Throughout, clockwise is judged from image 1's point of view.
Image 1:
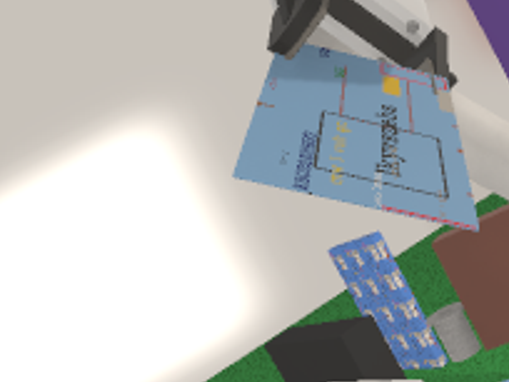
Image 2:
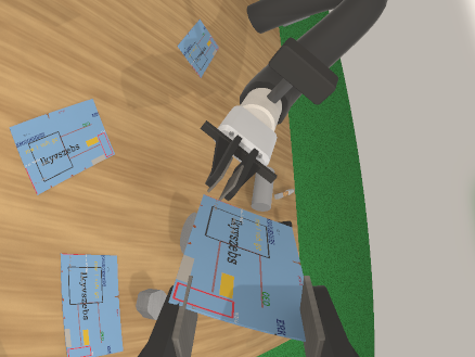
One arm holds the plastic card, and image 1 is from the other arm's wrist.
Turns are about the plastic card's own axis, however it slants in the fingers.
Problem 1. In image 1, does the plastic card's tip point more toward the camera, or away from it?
toward
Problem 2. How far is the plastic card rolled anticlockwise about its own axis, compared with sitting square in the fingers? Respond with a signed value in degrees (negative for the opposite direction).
22.8
